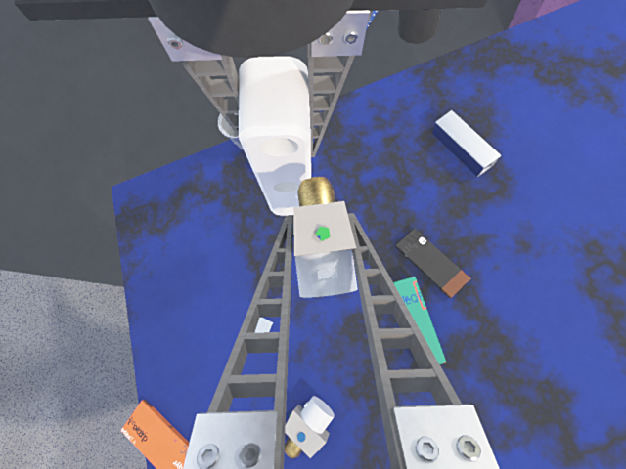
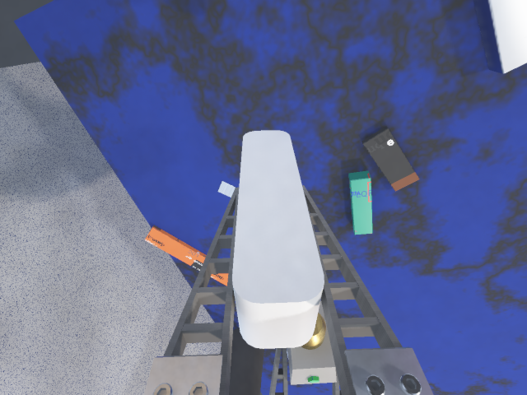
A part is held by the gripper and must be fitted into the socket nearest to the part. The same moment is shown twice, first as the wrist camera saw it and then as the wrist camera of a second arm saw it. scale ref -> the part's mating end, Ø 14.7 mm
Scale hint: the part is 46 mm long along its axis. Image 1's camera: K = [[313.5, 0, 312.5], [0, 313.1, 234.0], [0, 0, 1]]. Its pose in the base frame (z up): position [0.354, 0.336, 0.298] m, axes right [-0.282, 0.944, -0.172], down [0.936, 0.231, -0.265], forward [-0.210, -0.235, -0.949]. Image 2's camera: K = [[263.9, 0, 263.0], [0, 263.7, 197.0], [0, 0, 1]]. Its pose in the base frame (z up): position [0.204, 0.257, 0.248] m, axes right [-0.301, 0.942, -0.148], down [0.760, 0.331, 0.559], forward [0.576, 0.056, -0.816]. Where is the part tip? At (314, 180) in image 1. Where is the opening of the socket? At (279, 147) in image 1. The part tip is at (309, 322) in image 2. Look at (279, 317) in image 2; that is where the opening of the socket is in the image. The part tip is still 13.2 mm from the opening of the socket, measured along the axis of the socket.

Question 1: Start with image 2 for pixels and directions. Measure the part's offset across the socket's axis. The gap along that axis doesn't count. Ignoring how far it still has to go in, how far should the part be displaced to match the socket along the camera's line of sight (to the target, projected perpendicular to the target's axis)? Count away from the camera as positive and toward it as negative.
-7.3 mm
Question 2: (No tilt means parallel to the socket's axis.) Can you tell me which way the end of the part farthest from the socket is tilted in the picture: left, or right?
Right
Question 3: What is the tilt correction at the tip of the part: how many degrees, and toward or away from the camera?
8° away from the camera
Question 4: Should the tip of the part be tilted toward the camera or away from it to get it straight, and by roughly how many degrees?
Away from the camera, 8°
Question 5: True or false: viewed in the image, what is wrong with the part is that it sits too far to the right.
True
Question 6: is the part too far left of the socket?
no
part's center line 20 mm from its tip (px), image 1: (320, 228)
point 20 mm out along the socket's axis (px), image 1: (280, 194)
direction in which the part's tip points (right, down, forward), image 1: [-0.13, -0.99, 0.09]
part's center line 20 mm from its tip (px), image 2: (308, 337)
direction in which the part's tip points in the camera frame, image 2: [-0.10, -0.70, -0.70]
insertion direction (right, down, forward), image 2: [-0.02, -0.79, -0.62]
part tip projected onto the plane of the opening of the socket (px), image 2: (312, 306)
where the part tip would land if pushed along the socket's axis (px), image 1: (312, 151)
